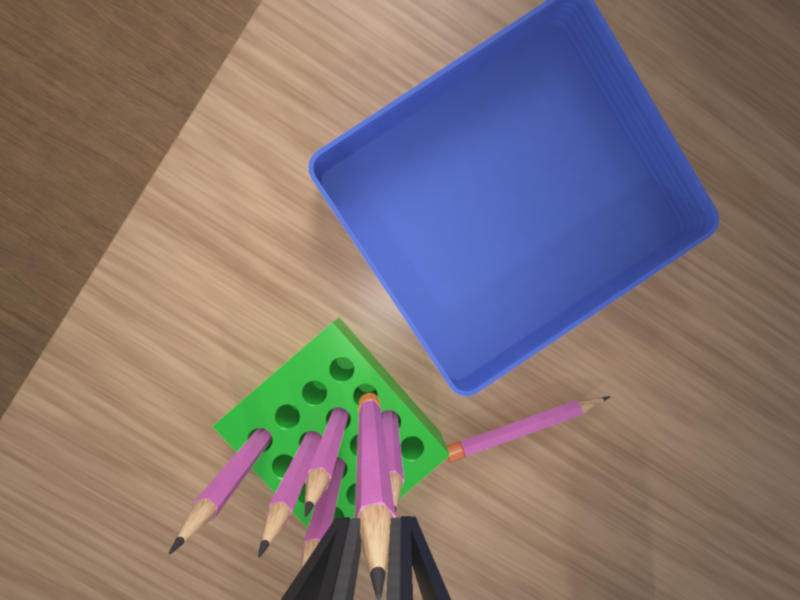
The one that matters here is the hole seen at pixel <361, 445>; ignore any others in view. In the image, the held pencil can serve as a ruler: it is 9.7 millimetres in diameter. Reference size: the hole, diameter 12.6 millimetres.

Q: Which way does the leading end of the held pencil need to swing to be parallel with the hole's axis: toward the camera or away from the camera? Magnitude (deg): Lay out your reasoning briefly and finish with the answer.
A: If it were straight, the held pencil would be seen about 19° from end-on
It's seen about 18° from end-on
Its tail end leans 19 - 18 = 1° toward the camera, so its leading end points away from the camera
So: 1° toward

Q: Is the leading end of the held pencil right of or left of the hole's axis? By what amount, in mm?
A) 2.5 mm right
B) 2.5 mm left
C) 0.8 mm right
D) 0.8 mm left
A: C

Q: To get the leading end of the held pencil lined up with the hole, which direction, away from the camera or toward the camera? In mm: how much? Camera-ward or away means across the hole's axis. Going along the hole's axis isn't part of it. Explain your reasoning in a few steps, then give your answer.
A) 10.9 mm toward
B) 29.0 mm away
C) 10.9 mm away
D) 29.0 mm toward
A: Leading end at (369, 402), hole at (361, 445)
Gap along the axis ≈ 18.6 mm
Pushed straight in, it lands at (370, 390)
Its miss has a component of 55.7 px toward the camera
Scale that way ≈ 1.92 px/mm
Offset = 55.7 / 1.92 = 29.0 mm
So: B

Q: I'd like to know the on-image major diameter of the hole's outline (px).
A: 24

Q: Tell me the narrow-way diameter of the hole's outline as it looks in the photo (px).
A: 24

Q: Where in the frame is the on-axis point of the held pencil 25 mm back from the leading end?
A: (370, 423)

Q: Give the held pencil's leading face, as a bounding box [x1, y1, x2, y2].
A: [361, 394, 377, 410]

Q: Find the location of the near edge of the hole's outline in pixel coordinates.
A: (363, 434)

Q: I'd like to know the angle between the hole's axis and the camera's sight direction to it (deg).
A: 25

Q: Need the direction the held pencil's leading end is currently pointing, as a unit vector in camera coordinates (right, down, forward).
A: [-0.10, -0.04, 0.99]

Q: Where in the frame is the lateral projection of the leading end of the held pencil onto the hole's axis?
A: (359, 463)

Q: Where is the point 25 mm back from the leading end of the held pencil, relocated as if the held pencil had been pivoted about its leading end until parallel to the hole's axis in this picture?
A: (366, 423)
